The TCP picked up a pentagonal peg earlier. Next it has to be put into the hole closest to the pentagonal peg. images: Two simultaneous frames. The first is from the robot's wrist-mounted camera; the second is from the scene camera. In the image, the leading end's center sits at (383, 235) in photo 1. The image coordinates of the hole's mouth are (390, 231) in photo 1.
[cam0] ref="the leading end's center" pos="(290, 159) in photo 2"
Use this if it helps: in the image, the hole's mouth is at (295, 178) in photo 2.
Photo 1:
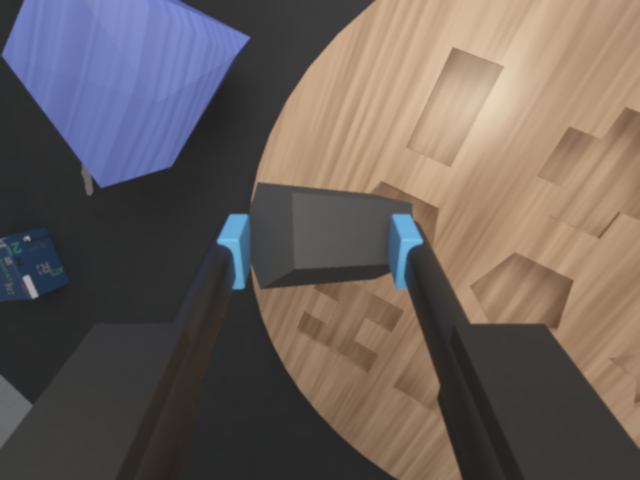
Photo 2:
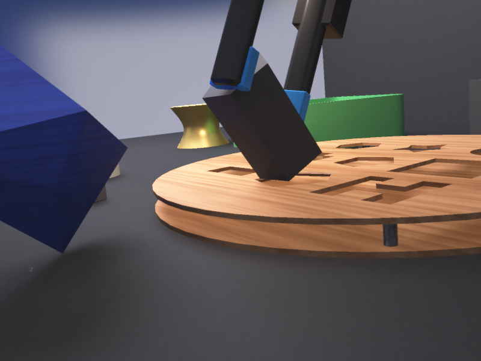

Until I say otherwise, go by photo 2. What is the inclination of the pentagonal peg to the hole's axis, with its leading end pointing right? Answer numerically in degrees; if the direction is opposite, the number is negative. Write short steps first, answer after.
Leading end at (290, 159)
30 mm back along its center line: (260, 114)
If it were straight, that would be at (286, 100)
The difference has a component of 25.7 px left
At about 2.02 px/mm, that's 25.7 / 2.02 = 12.7 mm
Its tail end leans asin(12.7 / 30) = 25° that way, so its leading end points right
Final answer: 25
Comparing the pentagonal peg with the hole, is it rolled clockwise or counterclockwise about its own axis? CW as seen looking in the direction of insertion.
Counterclockwise
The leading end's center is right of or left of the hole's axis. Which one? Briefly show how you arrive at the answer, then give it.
Leading end at (290, 159), hole at (295, 178)
Gap along the axis ≈ 10.0 mm
Pushed straight in, it lands at (291, 178)
Its miss has a component of 3.2 px left
Scale that way ≈ 1.94 px/mm
Offset = 3.2 / 1.94 = 1.6 mm
Final answer: Left
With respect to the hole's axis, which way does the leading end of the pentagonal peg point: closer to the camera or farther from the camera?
Farther
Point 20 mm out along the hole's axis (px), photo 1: (379, 247)
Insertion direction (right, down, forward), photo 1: [0.38, -0.32, 0.87]
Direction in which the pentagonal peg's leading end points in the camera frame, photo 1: [0.80, 0.00, 0.60]
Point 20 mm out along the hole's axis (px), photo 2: (292, 139)
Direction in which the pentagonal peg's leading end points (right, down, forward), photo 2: [0.53, 0.71, 0.46]
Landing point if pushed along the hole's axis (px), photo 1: (389, 228)
